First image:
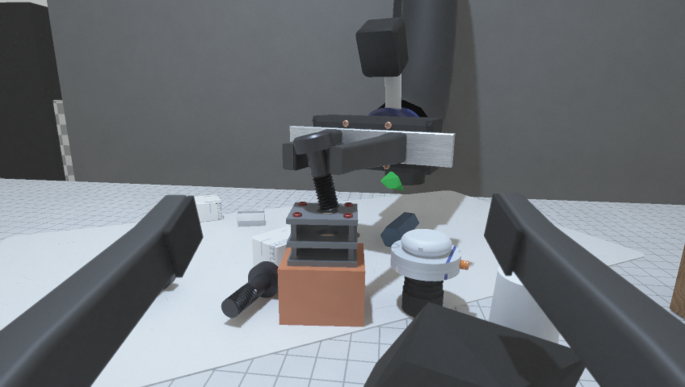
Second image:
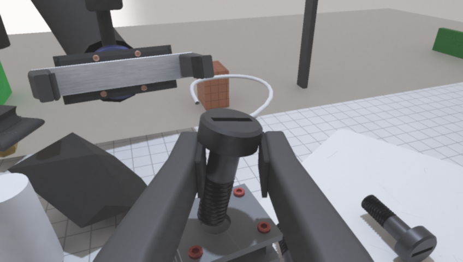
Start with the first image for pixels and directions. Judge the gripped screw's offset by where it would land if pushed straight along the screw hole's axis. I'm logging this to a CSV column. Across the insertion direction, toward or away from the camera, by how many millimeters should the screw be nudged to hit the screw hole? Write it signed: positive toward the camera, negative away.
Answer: -2.0
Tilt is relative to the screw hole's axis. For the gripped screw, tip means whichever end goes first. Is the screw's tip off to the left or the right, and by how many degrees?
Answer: The right, 13°
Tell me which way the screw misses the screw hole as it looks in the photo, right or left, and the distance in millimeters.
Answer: Right, 1.2 millimeters
